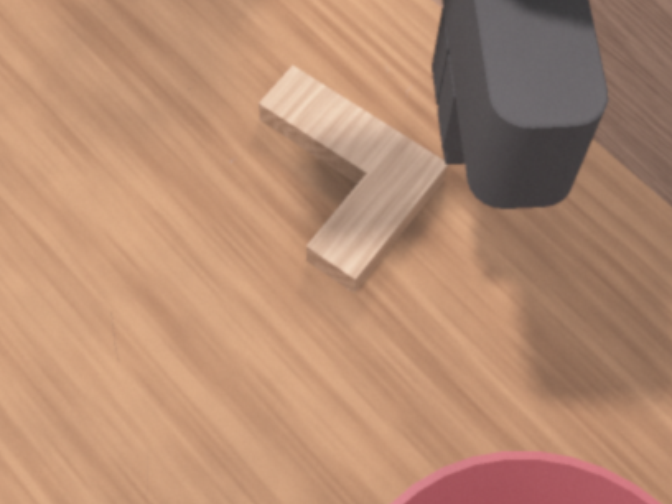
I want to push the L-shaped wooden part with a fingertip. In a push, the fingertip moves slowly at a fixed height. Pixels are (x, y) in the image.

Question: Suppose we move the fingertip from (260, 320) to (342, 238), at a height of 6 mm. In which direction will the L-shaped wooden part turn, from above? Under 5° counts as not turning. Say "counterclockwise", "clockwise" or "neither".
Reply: counterclockwise
